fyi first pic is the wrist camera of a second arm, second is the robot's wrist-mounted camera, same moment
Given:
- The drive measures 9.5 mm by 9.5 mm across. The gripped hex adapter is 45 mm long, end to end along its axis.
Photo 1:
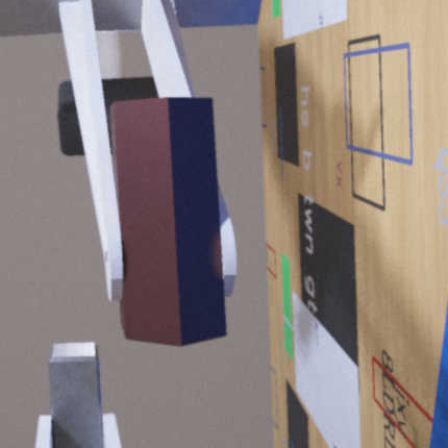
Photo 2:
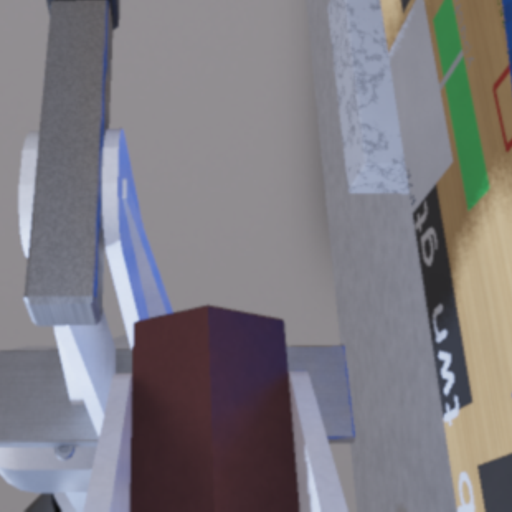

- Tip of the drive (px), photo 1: [73, 349]
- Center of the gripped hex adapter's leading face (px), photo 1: [171, 330]
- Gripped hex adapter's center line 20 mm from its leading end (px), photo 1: [165, 226]
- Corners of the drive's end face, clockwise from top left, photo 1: [54, 343], [94, 342], [95, 355], [52, 356]
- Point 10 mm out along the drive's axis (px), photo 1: [71, 297]
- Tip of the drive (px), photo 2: [63, 315]
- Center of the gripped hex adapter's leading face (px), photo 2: [208, 334]
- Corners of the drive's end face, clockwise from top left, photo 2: [28, 304], [90, 303], [96, 325], [37, 326]
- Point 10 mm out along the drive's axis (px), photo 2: [58, 396]
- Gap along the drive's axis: 2.9 mm
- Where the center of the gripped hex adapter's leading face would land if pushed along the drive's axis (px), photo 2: [208, 311]
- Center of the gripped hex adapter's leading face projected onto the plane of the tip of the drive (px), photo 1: [172, 345]
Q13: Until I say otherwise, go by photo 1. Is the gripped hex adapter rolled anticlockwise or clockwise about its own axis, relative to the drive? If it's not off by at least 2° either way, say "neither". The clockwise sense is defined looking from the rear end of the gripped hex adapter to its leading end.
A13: neither
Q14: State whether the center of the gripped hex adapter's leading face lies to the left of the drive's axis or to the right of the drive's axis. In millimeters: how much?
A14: 19.1 mm right
